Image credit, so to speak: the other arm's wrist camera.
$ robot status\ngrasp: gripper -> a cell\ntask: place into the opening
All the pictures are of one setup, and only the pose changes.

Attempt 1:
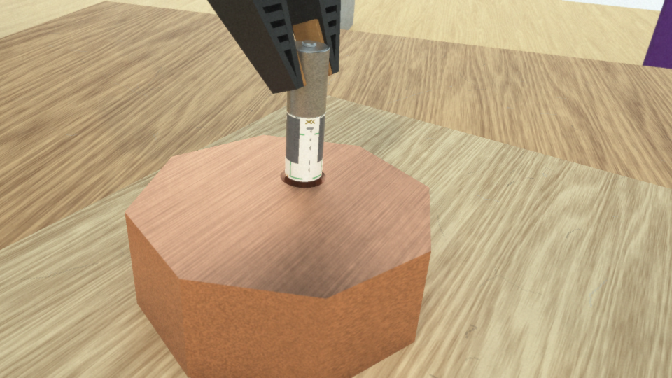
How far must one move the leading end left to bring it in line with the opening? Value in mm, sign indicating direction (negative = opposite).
0.0
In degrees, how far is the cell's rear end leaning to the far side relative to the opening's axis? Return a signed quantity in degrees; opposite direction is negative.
0.0
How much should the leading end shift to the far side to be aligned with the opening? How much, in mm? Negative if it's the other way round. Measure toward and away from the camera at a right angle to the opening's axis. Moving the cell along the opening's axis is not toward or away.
0.0
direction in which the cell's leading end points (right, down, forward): [-0.07, 0.87, 0.50]
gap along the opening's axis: 1.3 mm

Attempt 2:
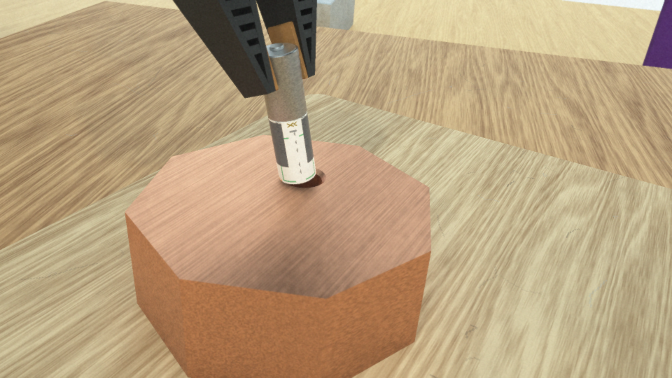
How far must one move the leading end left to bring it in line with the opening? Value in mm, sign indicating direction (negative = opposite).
-2.2
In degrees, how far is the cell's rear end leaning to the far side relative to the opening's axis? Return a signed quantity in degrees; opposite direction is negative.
-2.6
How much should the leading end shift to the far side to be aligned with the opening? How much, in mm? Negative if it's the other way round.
1.4
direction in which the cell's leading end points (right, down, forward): [0.10, 0.84, 0.54]
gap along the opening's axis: 1.3 mm

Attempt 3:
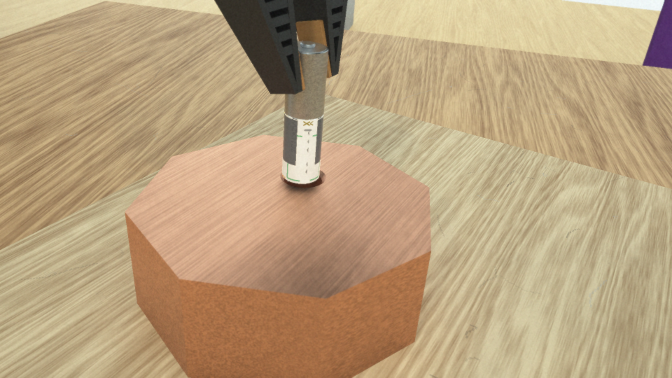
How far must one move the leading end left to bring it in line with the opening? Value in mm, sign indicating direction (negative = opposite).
-1.0
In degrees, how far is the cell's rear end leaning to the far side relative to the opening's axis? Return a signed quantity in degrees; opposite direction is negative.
-0.4
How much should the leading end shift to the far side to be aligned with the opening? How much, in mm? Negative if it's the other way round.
2.3
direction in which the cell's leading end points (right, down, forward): [-0.08, 0.86, 0.50]
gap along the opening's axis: 1.7 mm

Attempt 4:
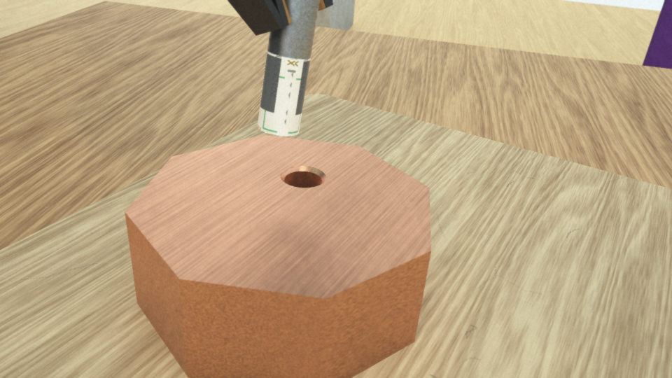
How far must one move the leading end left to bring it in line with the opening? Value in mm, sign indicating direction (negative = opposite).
-9.7
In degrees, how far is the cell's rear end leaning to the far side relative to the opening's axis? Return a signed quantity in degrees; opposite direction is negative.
7.4
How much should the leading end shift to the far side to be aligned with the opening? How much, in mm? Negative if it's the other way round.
14.1
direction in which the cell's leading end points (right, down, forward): [-0.18, 0.91, 0.37]
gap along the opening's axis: 25.4 mm

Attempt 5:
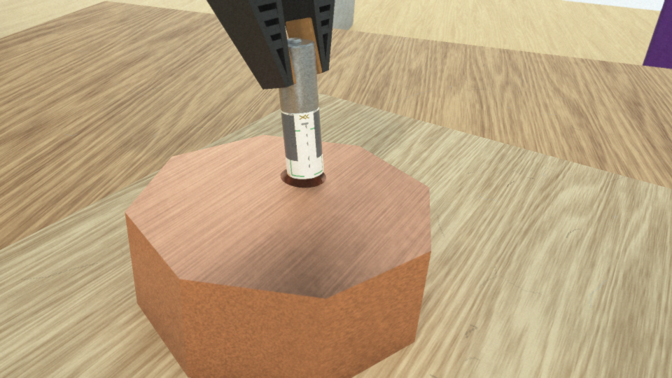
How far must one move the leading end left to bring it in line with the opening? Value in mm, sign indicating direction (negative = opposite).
0.7
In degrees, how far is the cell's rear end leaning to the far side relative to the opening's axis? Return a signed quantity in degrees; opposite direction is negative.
4.3
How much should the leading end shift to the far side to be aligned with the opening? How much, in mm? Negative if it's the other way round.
-1.6
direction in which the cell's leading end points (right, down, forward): [0.05, 0.90, 0.44]
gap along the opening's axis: 1.1 mm

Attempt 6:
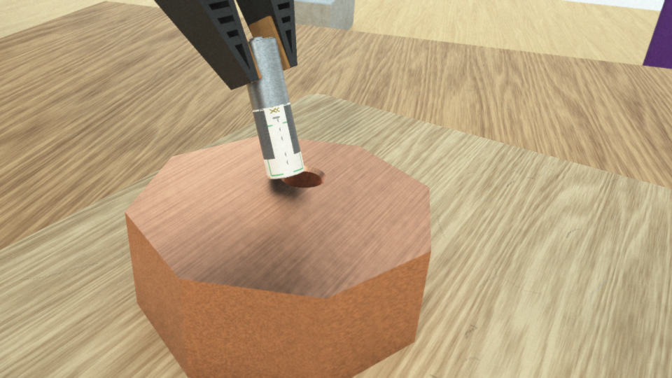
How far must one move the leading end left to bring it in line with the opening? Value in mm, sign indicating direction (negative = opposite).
-6.5
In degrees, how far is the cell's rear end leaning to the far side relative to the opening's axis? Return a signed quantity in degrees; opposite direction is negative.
18.7
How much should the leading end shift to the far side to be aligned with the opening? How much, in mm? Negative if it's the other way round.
3.9
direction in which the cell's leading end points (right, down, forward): [0.20, 0.96, 0.21]
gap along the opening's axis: 2.7 mm
